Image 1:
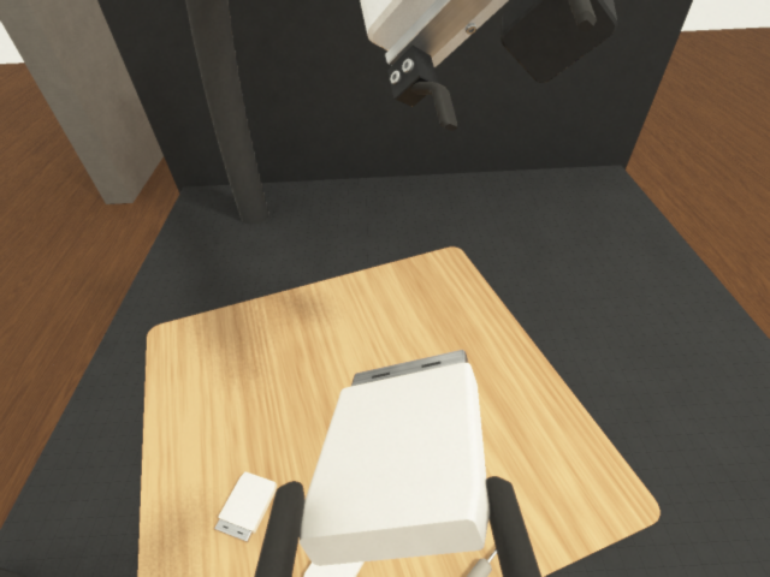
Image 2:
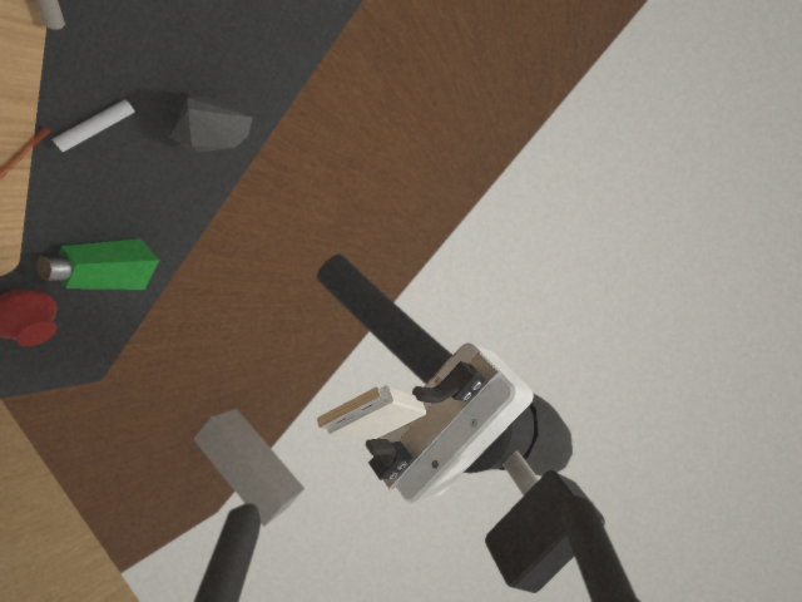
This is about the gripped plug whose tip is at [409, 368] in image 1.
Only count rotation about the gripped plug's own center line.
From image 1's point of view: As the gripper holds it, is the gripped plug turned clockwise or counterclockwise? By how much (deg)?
Counterclockwise, 18°
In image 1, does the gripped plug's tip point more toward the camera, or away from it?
Away
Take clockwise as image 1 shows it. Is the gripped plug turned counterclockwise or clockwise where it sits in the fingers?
Counterclockwise
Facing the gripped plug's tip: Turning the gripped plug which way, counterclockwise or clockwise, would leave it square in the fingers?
Counterclockwise
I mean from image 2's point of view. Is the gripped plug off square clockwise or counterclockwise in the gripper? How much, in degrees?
Clockwise, 18°
